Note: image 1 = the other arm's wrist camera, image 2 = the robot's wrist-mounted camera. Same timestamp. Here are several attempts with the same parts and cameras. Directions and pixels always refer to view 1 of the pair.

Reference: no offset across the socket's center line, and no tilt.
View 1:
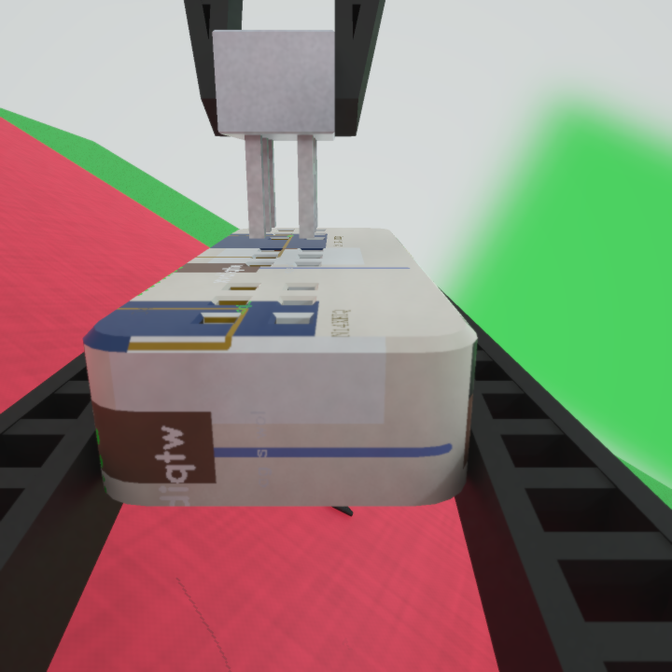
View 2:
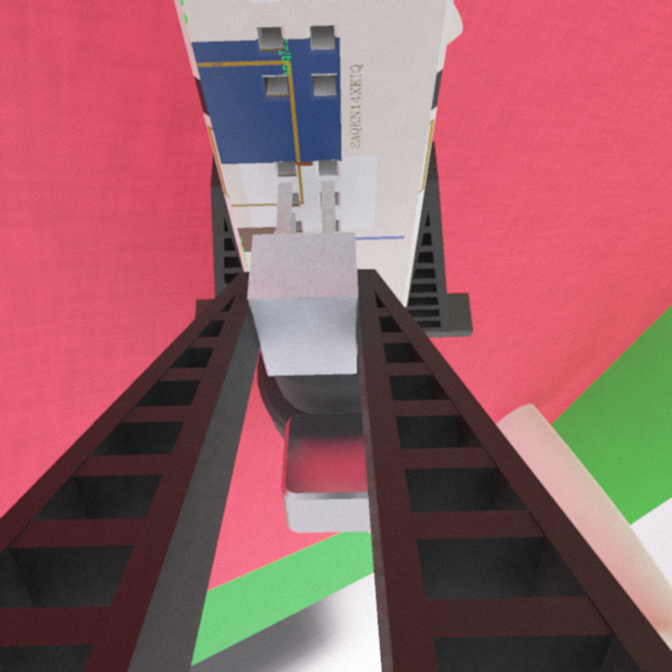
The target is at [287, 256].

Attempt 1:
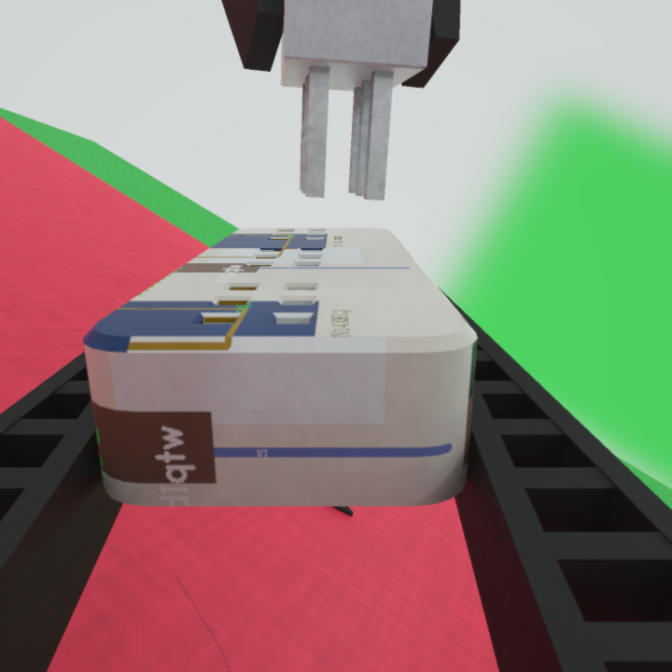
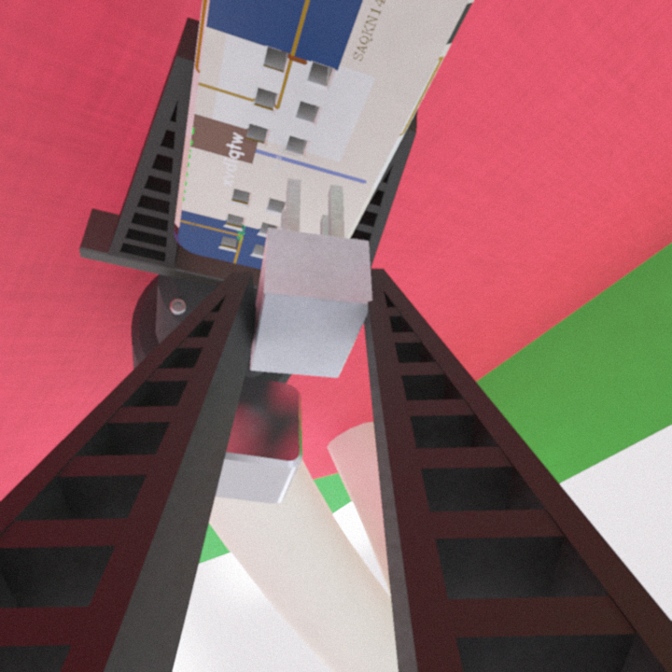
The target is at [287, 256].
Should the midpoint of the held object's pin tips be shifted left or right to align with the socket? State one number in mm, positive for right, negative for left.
-8.3
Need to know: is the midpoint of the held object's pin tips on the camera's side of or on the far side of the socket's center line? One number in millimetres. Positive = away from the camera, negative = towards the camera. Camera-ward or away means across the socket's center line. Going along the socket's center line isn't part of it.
-15.0
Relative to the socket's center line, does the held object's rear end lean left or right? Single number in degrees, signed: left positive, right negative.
-3
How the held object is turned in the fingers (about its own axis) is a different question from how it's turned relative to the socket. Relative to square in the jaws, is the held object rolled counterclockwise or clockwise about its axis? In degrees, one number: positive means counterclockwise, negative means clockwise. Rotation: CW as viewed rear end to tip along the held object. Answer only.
-13
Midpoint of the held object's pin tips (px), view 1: [337, 194]
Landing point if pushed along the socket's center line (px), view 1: [337, 271]

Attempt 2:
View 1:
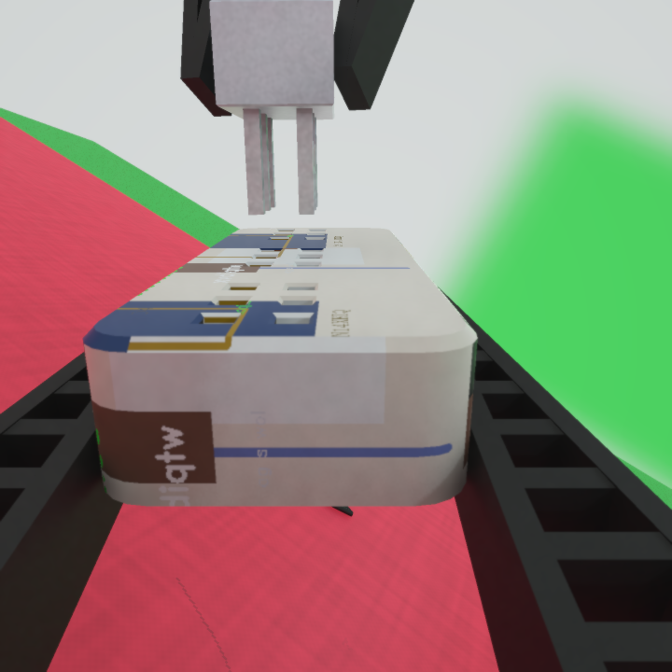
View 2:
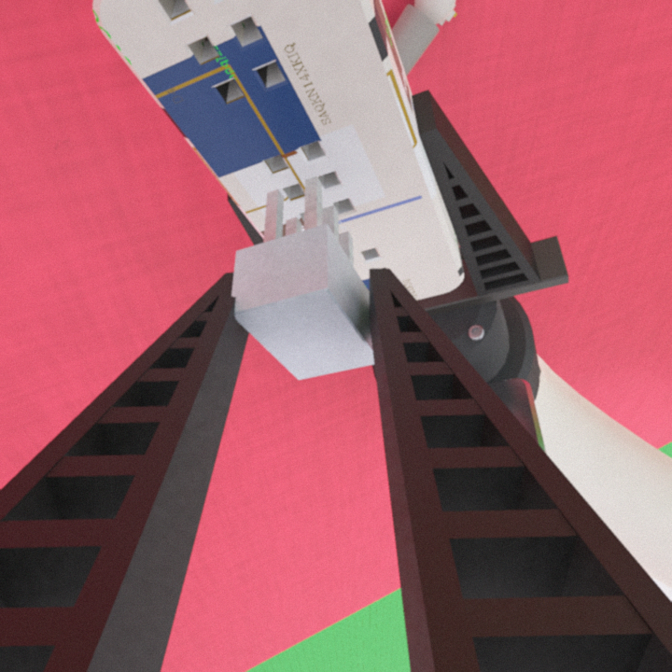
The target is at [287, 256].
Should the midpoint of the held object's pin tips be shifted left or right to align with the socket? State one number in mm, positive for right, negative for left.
0.0
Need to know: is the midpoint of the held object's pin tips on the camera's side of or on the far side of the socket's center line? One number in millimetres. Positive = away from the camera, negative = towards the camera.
-0.1
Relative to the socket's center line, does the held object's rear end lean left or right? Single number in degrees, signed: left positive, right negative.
0
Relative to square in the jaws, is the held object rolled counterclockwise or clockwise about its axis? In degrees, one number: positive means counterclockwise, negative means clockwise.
21
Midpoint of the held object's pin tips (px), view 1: [286, 210]
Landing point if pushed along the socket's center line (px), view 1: [287, 256]

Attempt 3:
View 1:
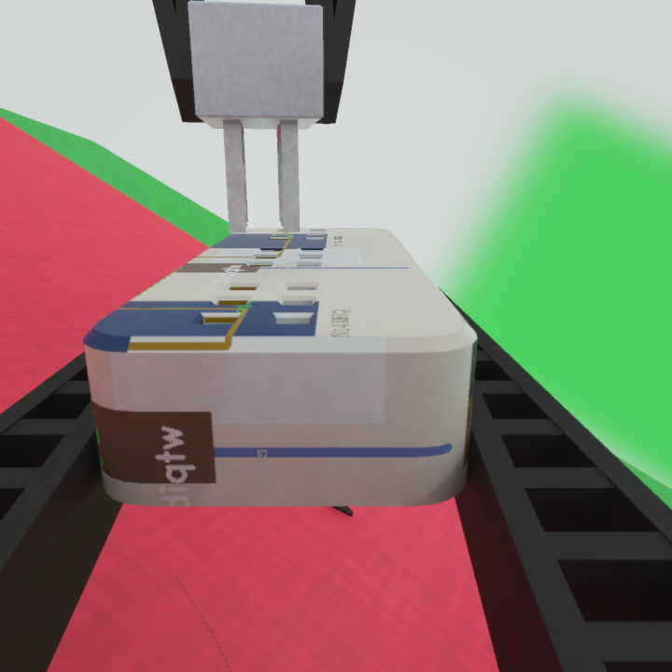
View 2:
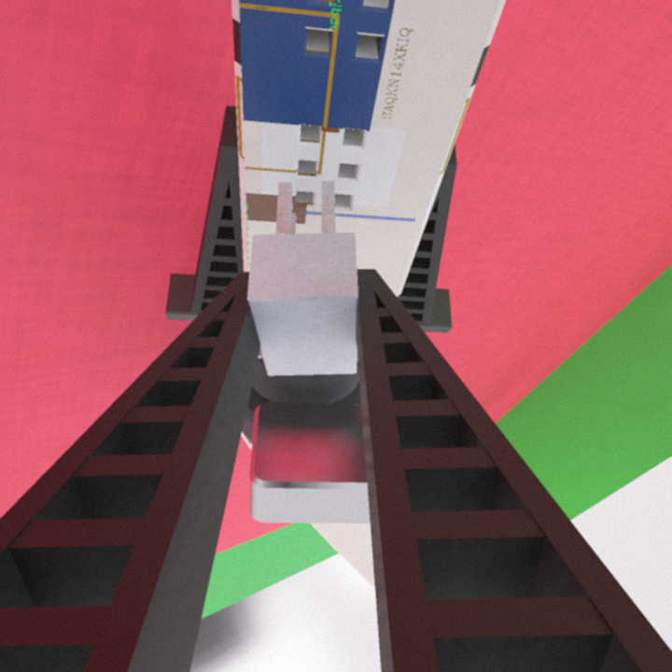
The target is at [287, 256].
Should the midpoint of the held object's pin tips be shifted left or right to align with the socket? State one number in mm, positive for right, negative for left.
3.7
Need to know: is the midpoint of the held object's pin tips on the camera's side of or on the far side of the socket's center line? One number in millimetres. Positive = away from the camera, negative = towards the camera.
-6.2
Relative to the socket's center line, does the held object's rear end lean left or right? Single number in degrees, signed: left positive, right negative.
0
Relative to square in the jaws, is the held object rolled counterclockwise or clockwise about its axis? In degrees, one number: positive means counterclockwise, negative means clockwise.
0
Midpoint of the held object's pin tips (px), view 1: [264, 226]
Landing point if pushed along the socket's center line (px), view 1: [265, 262]
